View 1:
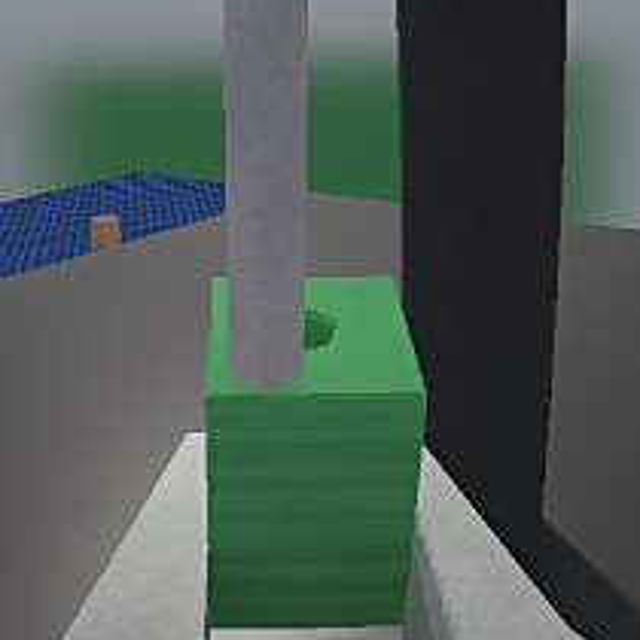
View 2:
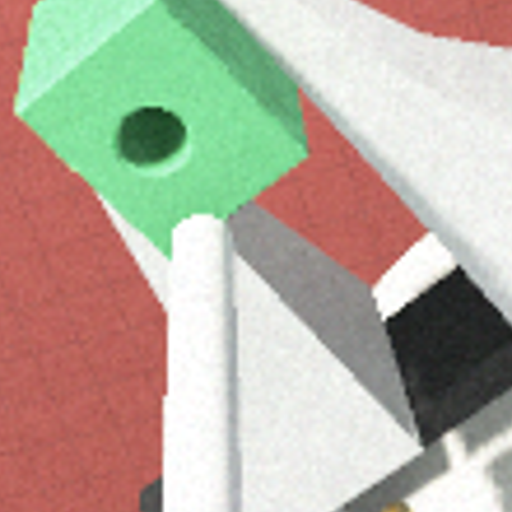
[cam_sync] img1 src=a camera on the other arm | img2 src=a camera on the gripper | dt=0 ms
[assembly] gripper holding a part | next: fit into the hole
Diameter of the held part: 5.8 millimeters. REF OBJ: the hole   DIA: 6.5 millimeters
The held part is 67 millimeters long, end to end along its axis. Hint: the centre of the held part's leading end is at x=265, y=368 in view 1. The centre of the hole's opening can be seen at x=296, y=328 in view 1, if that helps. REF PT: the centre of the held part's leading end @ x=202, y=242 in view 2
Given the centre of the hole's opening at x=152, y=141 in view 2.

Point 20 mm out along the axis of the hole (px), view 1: x=300, y=107
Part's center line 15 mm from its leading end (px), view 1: x=266, y=185
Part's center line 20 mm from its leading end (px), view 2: x=202, y=362
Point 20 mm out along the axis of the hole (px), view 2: x=151, y=254
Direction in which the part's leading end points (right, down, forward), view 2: [0.03, -0.38, 0.92]
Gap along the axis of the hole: 2.1 mm
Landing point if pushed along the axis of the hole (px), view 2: x=202, y=231
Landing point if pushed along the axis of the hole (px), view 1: x=265, y=392
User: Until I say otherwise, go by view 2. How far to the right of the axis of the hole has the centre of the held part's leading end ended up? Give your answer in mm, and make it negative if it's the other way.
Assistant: +4.4
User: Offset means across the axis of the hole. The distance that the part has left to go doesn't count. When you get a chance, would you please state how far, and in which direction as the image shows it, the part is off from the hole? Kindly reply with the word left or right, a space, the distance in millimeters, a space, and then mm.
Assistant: right 4.4 mm
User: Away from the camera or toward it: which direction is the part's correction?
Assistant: Toward the camera.
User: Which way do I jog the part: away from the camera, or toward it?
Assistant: toward
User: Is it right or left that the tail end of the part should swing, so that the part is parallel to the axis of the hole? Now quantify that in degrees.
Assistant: 1° right
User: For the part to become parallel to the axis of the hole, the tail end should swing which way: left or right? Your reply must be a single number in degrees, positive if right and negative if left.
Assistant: +1
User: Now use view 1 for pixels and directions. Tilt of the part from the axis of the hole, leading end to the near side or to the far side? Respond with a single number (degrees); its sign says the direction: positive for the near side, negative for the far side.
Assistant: +2
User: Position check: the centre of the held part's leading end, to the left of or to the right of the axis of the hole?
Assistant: Left
